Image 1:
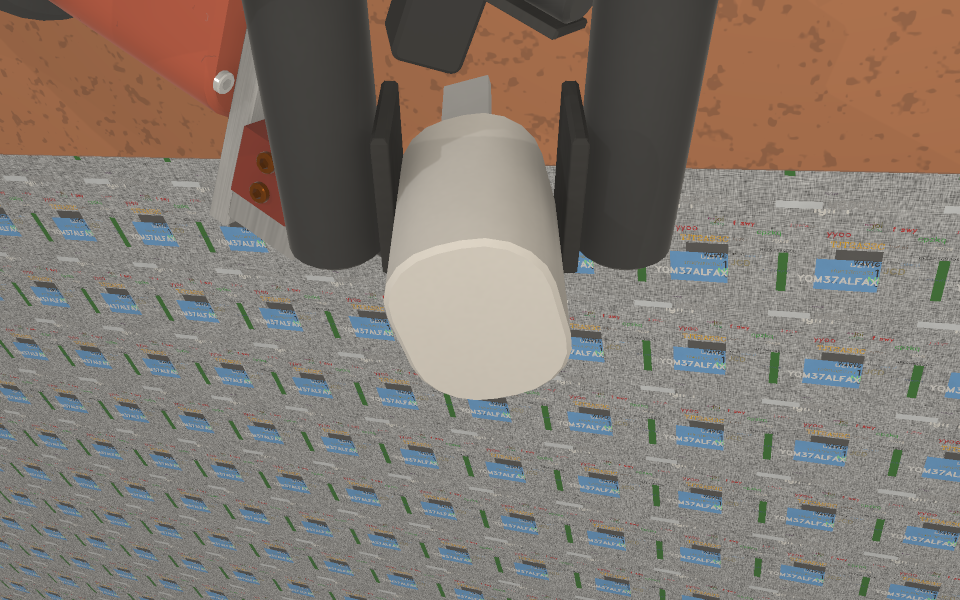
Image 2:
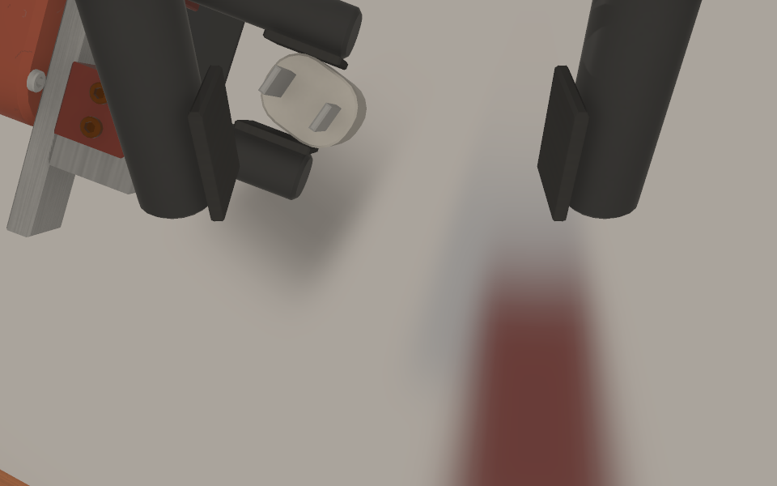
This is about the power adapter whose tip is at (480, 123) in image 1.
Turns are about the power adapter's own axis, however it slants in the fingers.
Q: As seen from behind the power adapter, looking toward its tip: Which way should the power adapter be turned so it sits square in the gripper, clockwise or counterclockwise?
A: Clockwise
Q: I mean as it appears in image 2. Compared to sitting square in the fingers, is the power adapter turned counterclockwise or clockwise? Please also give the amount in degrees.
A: Clockwise, 16 degrees
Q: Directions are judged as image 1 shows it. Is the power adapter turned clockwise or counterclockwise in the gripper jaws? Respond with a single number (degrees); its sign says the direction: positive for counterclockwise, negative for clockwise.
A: +16
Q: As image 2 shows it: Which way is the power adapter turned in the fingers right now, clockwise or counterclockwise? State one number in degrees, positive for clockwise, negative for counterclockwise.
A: +16
